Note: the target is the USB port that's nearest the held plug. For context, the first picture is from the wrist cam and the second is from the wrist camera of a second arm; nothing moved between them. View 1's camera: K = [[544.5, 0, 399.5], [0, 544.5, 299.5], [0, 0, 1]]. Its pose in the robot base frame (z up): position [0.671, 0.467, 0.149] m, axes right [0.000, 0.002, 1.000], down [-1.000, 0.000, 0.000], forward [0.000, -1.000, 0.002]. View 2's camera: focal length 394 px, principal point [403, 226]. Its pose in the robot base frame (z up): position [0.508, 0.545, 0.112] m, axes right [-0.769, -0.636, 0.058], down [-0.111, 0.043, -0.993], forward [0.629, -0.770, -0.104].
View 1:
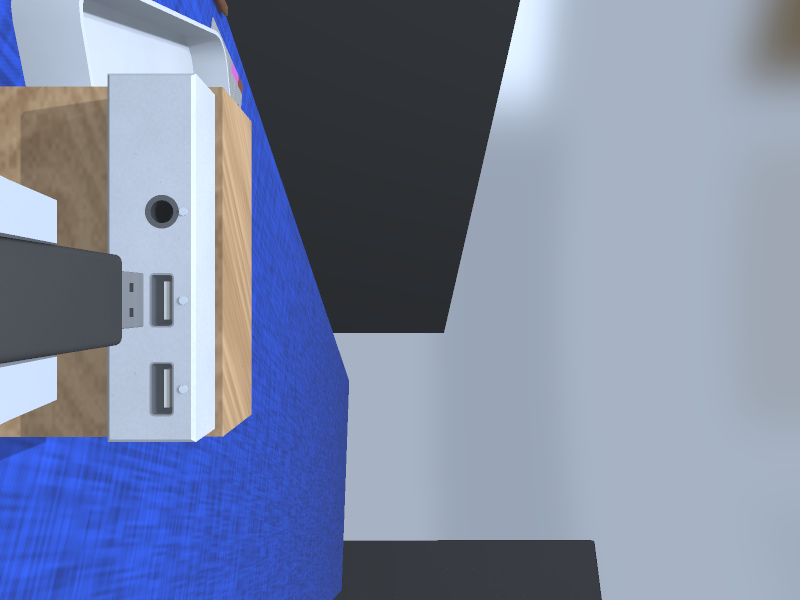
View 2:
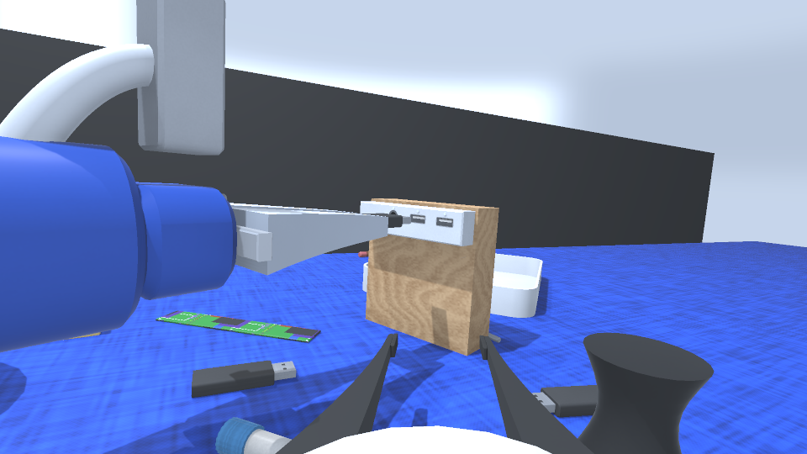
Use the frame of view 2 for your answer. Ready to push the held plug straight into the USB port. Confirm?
Yes. It's lined up and straight, so slide it straight in.

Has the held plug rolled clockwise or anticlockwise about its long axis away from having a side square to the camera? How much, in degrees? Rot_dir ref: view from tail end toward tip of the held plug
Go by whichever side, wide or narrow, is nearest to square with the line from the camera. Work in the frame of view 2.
Clockwise, 8°
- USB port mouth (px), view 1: [161, 300]
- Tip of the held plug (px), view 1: [133, 299]
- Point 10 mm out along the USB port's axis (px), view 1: [143, 300]
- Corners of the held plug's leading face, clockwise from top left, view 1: [123, 273], [144, 273], [144, 326], [123, 326]
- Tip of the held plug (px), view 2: [404, 219]
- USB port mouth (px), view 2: [417, 218]
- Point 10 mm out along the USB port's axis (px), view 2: [408, 219]
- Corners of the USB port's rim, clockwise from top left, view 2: [410, 214], [425, 216], [424, 223], [410, 221]
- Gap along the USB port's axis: 14.4 mm
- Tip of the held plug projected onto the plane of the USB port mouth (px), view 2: [417, 218]
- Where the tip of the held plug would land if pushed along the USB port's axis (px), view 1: [162, 299]
